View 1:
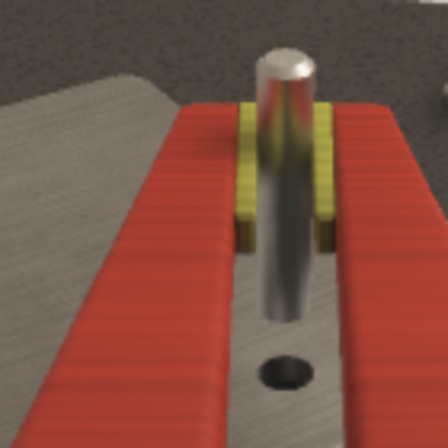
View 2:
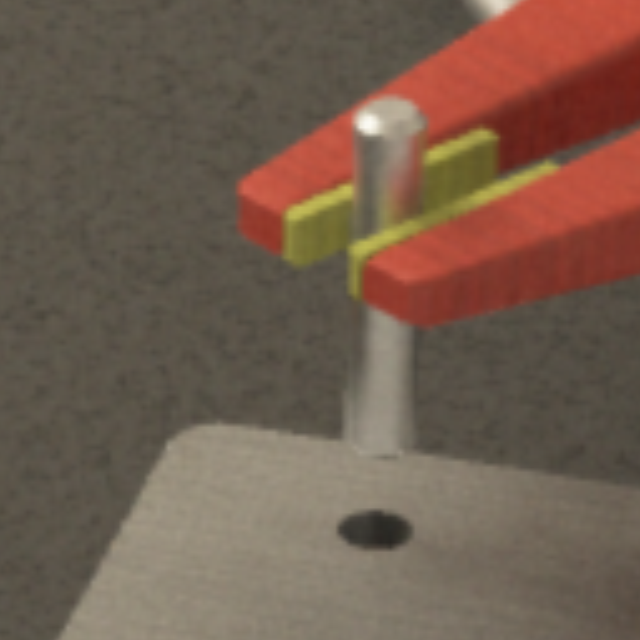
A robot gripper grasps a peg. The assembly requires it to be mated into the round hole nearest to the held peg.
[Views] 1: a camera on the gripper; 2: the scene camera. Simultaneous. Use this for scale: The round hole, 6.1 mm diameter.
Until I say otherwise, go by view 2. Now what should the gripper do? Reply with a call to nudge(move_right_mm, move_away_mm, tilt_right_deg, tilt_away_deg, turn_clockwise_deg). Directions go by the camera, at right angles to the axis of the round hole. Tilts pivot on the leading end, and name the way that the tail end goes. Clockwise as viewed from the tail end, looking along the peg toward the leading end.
nudge(-0.1, 0.1, 0, 0, 0)

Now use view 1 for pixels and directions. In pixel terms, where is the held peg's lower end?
[283, 313]

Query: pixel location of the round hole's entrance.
[285, 373]

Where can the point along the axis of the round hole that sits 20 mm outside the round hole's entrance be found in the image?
[285, 216]

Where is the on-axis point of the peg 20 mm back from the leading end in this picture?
[285, 149]

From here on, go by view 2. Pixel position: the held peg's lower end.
[380, 446]

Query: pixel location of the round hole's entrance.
[376, 530]

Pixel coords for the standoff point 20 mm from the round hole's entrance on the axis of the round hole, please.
[384, 312]

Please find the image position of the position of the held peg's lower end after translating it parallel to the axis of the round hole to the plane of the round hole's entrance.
[377, 531]

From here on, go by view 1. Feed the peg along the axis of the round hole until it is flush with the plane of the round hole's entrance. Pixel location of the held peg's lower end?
[283, 373]
